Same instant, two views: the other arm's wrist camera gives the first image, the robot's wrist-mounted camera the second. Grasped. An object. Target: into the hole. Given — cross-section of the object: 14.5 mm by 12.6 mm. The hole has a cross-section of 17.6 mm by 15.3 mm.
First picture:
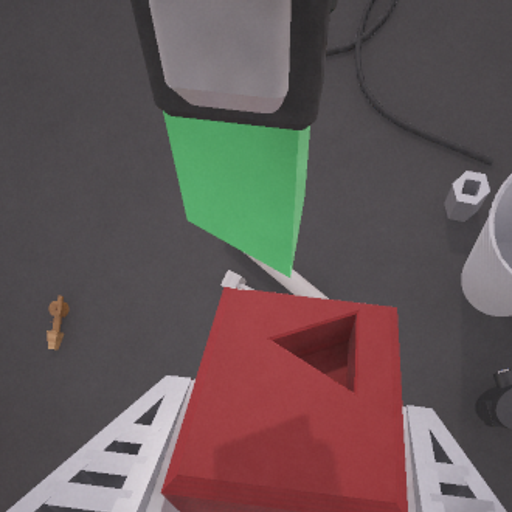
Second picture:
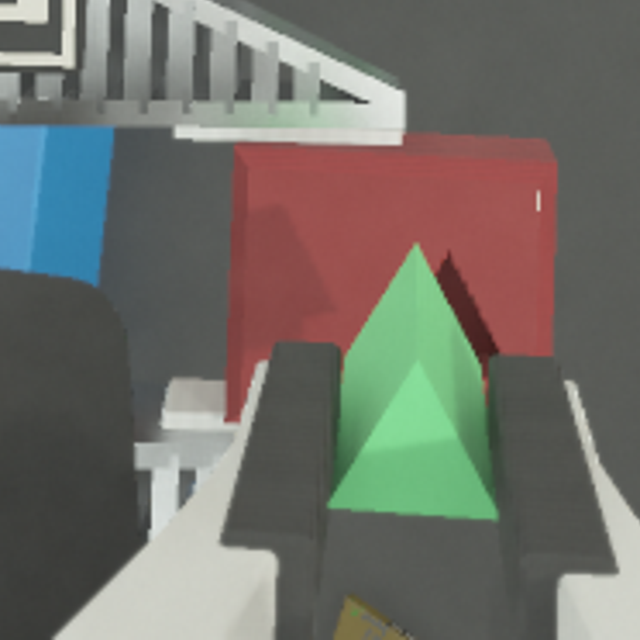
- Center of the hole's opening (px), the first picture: (327, 345)
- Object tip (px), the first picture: (261, 229)
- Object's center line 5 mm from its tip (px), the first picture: (259, 185)
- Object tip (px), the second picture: (413, 321)
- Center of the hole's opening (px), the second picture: (445, 336)
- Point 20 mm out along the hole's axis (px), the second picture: (450, 402)
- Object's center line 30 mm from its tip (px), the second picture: (414, 445)
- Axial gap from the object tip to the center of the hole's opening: 25.7 mm
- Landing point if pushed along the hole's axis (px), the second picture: (413, 250)
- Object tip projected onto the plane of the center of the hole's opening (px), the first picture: (265, 358)
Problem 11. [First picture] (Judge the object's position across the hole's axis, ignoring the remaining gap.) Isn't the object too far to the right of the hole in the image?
No
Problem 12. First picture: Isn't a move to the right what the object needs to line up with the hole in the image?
Yes
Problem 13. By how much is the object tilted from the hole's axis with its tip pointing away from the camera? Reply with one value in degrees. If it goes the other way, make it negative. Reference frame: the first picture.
0.0
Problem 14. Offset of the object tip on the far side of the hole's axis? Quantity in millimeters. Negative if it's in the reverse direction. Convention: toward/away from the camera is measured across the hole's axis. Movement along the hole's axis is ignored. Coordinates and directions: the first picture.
-4.1
